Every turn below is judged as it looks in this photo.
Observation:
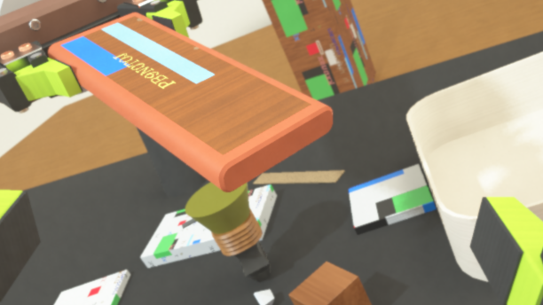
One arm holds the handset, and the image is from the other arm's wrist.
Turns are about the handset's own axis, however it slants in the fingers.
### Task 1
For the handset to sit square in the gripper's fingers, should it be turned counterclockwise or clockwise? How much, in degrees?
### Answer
2° counterclockwise
